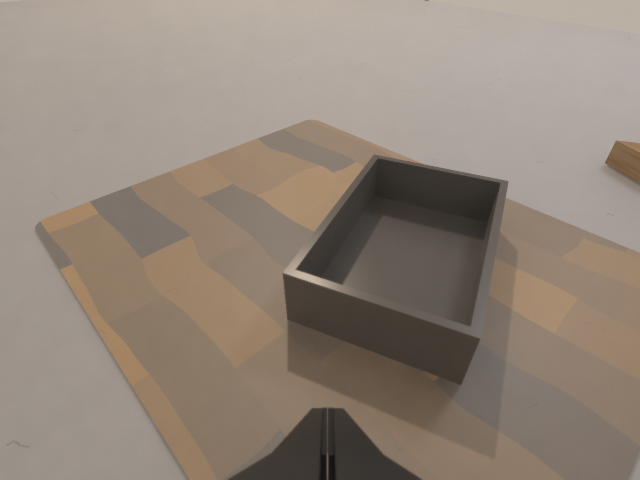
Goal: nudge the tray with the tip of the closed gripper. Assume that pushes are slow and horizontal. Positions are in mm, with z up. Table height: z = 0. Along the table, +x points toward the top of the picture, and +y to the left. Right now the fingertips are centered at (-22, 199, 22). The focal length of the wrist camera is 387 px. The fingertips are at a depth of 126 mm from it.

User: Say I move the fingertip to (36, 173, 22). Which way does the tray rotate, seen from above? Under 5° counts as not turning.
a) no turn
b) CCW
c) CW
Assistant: a
